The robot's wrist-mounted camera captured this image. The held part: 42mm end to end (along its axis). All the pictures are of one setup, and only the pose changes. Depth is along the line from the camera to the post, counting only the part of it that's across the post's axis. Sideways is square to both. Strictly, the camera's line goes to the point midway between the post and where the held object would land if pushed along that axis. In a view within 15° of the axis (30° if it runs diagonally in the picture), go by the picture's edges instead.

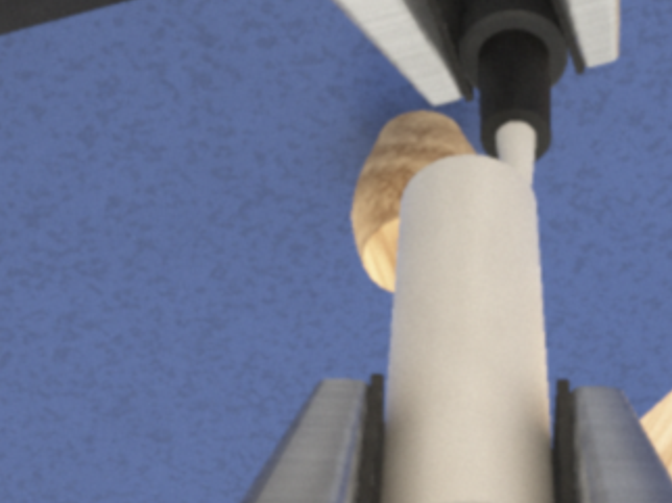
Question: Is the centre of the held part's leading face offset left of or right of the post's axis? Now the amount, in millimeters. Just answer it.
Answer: left, 5.0 mm
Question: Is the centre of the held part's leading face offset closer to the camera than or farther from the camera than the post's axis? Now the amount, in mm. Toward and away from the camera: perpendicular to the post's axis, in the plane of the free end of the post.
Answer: farther, 1.0 mm
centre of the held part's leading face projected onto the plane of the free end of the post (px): (468, 206)

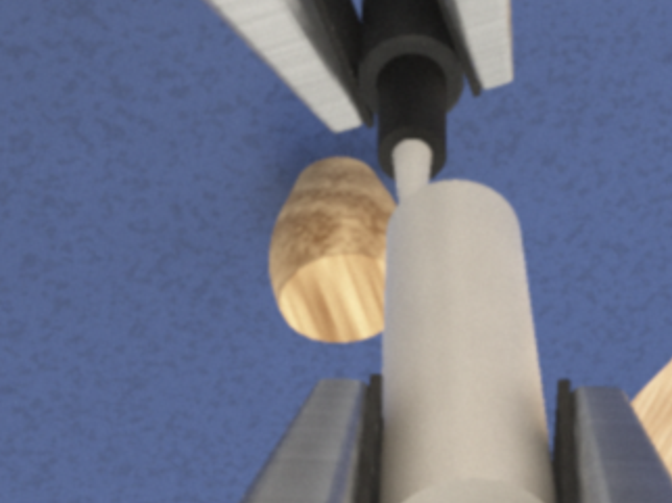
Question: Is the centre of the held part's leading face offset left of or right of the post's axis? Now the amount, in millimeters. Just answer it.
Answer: right, 4.1 mm
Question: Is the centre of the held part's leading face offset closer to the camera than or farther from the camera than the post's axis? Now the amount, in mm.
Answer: farther, 1.1 mm
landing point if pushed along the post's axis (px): (452, 218)

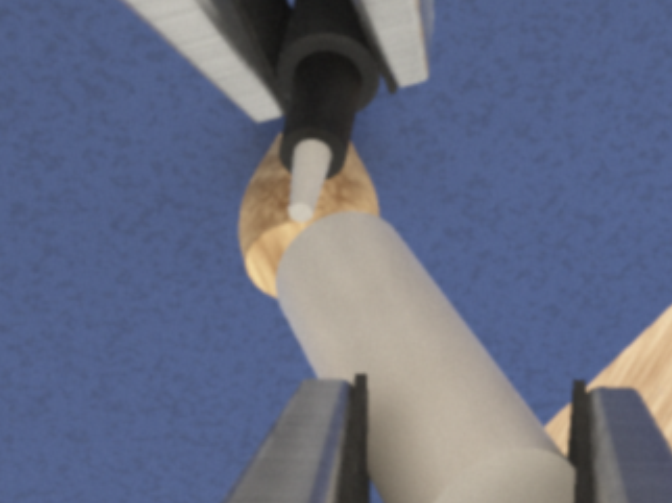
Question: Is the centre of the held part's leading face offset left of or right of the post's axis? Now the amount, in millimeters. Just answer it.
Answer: right, 5.2 mm
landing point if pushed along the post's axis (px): (349, 214)

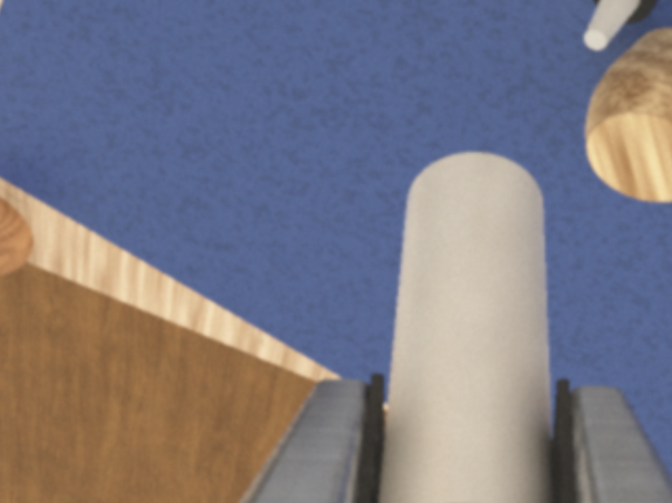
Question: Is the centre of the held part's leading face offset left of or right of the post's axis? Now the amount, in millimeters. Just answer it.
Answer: left, 1.6 mm
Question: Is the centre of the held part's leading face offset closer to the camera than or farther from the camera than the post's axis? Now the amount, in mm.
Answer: farther, 8.6 mm
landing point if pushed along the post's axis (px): (551, 83)

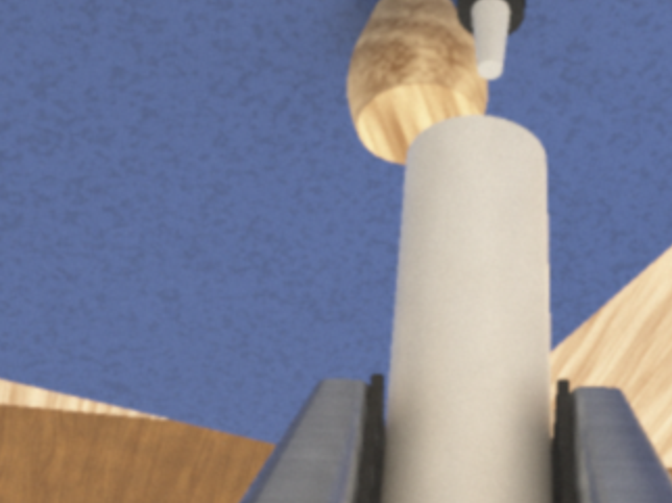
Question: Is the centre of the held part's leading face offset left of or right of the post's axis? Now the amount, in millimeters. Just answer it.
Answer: left, 1.2 mm
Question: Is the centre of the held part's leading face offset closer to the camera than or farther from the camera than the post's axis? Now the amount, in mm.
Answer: farther, 1.0 mm
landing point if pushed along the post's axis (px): (478, 77)

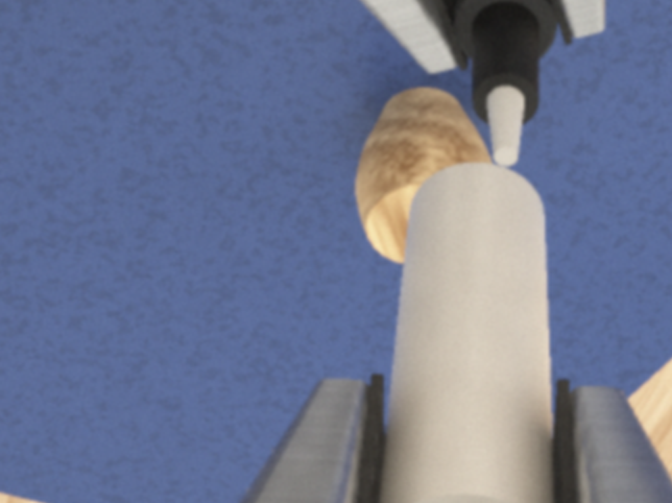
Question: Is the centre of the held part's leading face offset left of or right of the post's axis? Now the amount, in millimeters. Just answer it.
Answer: left, 3.0 mm
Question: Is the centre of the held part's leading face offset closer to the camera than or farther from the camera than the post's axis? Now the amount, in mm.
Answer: closer, 0.1 mm
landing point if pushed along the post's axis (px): (478, 155)

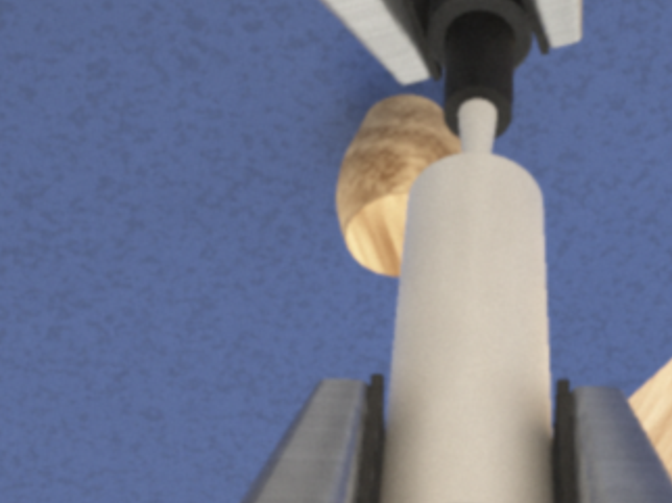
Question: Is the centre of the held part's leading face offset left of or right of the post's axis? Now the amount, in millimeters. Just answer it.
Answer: 0.0 mm
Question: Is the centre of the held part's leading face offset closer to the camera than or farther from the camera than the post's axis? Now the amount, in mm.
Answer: 0.0 mm
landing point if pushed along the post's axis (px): (476, 172)
